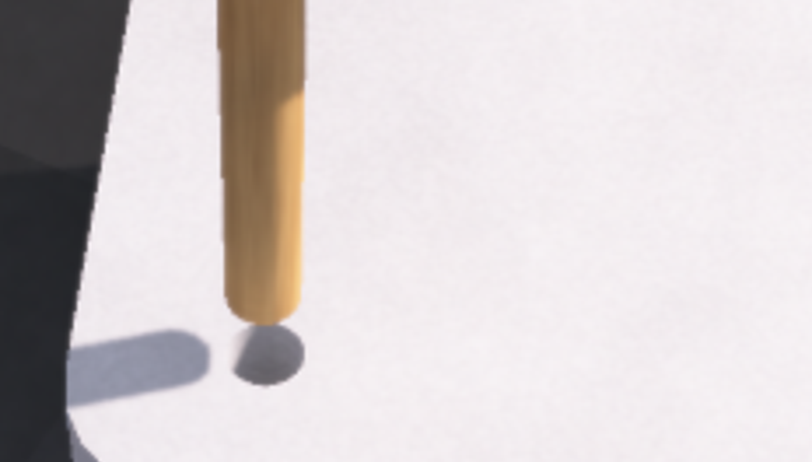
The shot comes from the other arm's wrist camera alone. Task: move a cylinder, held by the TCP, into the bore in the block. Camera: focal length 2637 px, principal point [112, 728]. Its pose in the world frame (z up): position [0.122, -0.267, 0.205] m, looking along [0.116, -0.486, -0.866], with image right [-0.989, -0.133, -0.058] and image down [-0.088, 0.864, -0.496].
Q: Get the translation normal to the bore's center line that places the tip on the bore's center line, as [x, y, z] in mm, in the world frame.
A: [-0.2, 0.9, 0.0]

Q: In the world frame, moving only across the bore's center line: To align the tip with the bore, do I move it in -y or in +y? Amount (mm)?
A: +y, 0.9 mm

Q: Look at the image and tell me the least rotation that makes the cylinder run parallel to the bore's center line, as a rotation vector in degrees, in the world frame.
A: [3, 1, 0]

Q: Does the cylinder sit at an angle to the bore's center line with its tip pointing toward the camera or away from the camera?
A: Away

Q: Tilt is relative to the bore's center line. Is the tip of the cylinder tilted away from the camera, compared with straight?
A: Yes

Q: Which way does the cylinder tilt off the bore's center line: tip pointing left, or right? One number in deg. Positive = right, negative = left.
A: -0.3

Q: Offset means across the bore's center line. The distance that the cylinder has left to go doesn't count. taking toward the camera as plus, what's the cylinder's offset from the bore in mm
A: -0.9 mm

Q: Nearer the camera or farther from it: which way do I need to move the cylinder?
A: Nearer the camera.

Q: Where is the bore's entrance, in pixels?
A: [265, 354]

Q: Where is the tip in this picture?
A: [263, 293]

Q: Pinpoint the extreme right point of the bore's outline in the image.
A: [305, 353]

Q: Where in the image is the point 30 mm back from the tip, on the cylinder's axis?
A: [261, 39]

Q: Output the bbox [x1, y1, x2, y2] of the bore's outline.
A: [225, 322, 305, 386]

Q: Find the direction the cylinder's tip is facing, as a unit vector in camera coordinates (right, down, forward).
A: [0.05, 0.44, 0.90]

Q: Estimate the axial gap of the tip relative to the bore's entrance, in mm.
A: 6.7 mm

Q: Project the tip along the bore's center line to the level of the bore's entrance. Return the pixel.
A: [263, 345]
